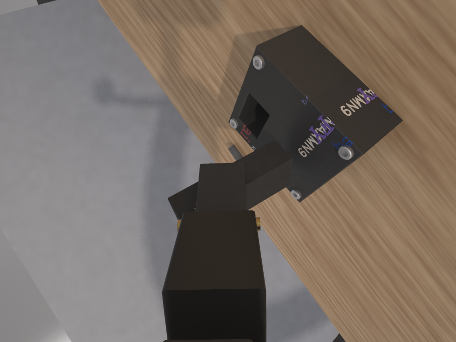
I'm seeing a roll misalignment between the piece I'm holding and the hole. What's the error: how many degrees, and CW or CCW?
22° CCW
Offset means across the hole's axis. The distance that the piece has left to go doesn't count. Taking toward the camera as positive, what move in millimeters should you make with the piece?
-12.4 mm
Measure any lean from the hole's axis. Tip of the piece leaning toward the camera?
Yes
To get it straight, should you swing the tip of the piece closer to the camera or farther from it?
farther
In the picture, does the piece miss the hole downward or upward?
It misses downward in the picture.
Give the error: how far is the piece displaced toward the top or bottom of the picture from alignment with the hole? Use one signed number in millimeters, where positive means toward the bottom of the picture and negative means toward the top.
+31.6 mm
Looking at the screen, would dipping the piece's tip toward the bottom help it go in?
No
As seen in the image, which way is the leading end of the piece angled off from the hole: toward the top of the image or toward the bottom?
bottom
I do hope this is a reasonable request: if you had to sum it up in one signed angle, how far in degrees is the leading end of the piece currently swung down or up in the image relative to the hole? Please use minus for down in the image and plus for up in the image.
-5°
